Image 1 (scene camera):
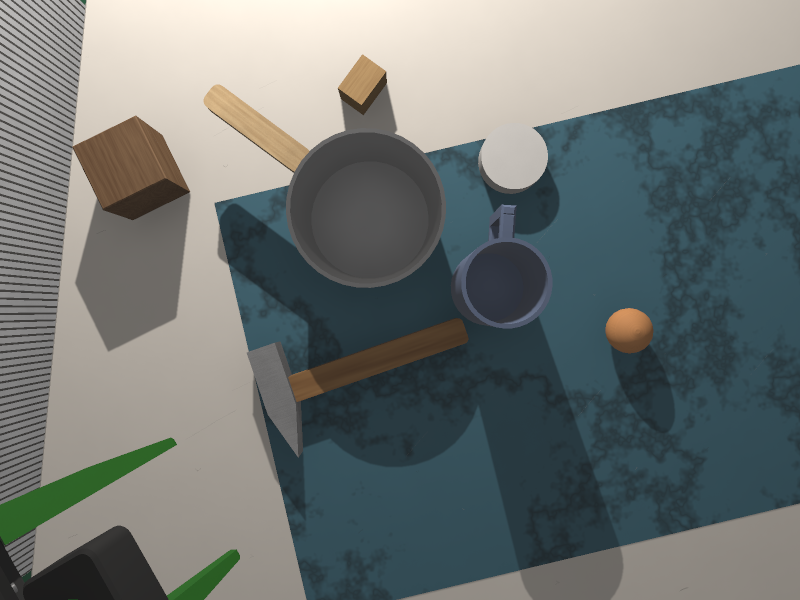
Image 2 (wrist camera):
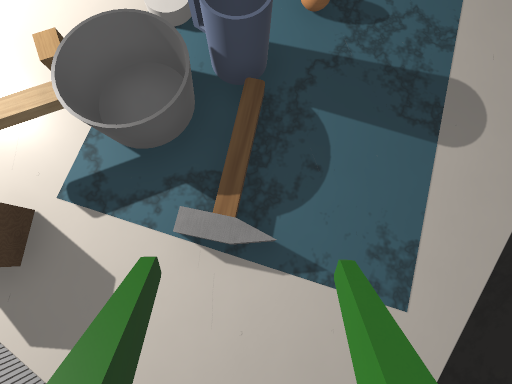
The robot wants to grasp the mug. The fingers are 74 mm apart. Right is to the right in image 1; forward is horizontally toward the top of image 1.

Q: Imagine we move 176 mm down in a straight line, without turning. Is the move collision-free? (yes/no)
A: yes
